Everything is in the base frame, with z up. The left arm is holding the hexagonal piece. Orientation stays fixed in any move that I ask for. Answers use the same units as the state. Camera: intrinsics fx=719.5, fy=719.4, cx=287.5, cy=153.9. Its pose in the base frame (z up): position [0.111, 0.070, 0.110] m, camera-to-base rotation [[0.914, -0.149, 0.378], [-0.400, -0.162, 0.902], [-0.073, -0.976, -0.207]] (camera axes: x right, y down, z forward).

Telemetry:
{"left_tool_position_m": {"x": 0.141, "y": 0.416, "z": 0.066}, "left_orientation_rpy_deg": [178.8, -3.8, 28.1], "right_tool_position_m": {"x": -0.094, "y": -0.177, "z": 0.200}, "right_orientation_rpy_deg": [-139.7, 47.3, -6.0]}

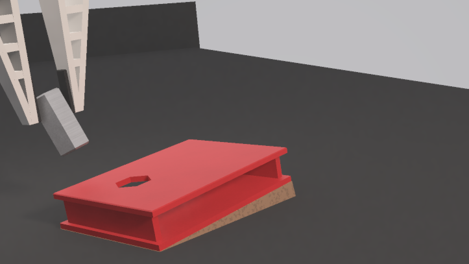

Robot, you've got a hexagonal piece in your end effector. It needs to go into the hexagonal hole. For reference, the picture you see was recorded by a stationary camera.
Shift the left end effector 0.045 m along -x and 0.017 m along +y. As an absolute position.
{"x": 0.096, "y": 0.433, "z": 0.066}
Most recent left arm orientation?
[178.8, -3.8, 28.1]
